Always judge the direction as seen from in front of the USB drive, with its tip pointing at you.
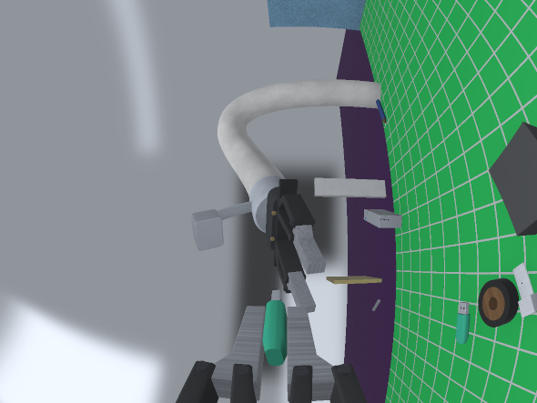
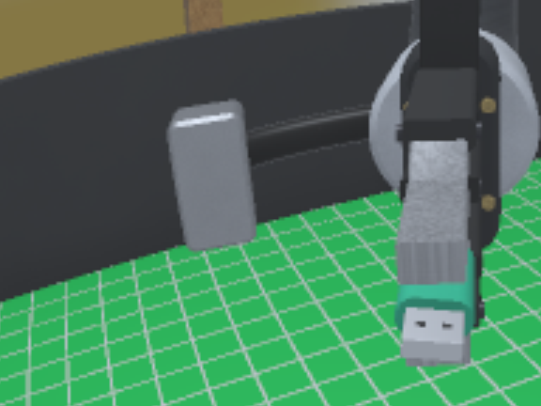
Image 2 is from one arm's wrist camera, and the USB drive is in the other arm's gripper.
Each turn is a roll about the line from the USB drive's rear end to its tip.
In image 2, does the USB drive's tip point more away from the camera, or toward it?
Toward
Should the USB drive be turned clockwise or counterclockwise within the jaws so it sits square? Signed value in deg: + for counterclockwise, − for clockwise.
7.7
